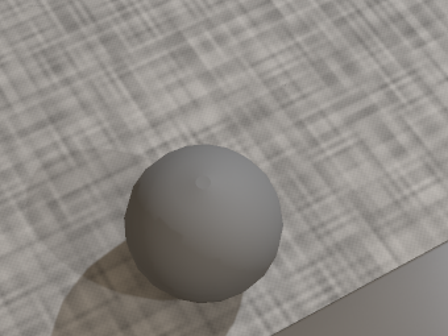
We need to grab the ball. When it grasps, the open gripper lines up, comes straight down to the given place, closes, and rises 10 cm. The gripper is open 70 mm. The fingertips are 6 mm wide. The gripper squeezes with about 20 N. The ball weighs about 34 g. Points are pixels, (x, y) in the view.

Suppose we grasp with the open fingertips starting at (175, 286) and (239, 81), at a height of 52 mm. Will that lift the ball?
No.
